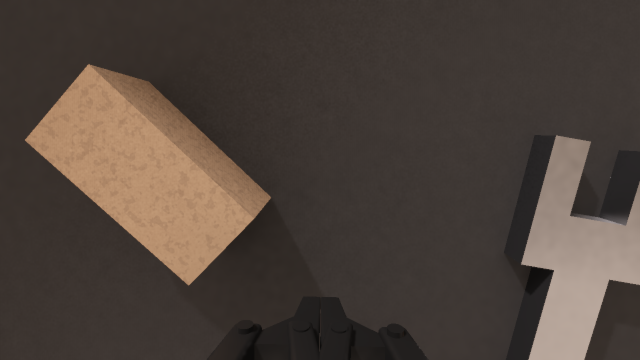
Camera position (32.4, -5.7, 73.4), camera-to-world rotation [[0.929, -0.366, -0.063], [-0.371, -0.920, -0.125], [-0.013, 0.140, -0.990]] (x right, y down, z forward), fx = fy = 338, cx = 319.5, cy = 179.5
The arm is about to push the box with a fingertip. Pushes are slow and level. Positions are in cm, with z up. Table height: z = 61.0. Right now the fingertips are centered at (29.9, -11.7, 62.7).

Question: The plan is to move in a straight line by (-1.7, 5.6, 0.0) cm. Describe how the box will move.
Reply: It slides, and turns counterclockwise by about 10° (seen from above).
